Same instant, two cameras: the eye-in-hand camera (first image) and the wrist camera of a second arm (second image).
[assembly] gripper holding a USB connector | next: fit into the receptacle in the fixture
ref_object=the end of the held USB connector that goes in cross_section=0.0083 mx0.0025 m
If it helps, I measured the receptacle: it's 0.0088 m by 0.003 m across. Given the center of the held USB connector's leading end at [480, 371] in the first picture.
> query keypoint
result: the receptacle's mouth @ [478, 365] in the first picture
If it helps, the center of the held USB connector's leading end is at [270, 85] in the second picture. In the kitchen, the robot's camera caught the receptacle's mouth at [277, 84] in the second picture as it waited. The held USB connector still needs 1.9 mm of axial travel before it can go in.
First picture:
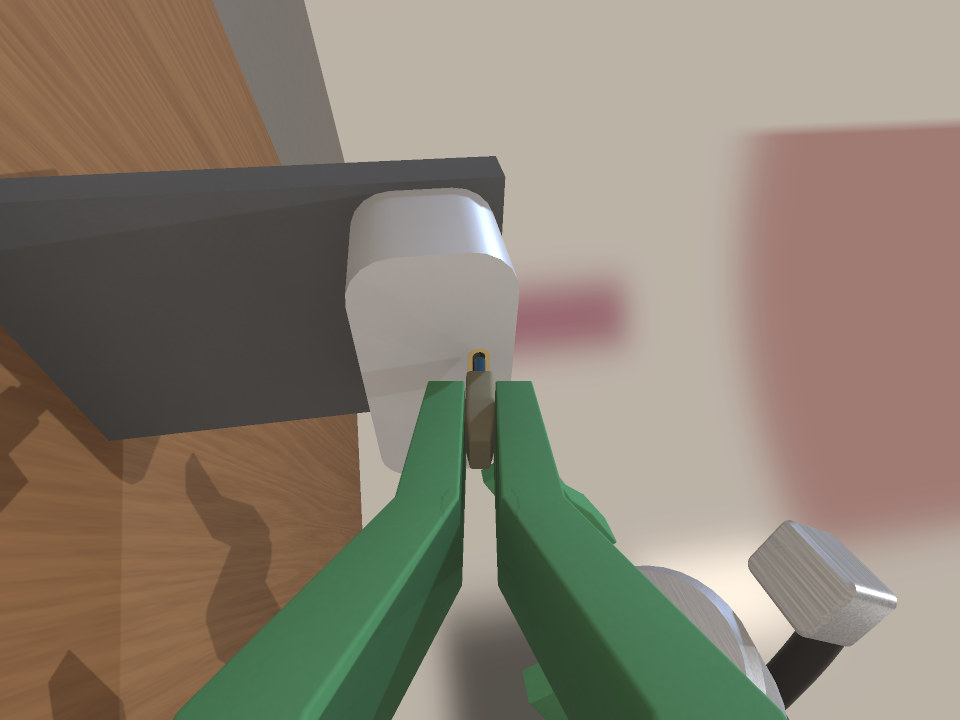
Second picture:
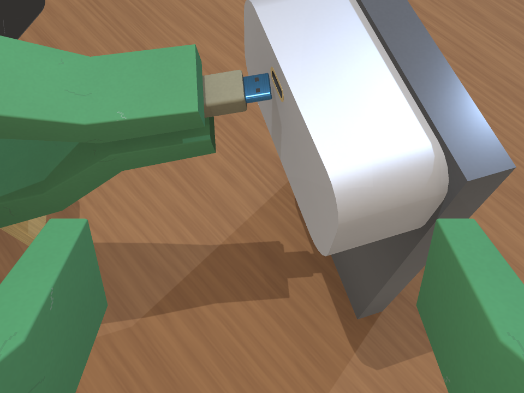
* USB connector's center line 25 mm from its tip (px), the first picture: [480, 446]
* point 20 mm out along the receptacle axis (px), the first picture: [494, 434]
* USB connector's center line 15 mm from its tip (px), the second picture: [215, 94]
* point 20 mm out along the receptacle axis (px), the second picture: [204, 101]
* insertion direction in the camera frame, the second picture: [0.95, -0.26, 0.16]
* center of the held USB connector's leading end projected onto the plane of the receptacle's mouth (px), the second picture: [277, 84]
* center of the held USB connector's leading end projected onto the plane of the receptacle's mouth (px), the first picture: [478, 365]

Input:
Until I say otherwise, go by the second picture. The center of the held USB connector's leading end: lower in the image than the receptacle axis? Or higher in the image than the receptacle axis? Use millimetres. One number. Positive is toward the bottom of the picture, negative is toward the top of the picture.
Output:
0

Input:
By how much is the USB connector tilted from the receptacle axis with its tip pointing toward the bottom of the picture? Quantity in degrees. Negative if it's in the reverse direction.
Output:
3.9

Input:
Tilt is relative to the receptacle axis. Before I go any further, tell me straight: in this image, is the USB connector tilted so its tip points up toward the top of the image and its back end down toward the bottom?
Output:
No

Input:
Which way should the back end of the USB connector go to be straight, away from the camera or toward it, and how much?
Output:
Toward the camera, 15.0 degrees.

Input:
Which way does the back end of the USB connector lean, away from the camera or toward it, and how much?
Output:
Away from the camera, 15.0 degrees.
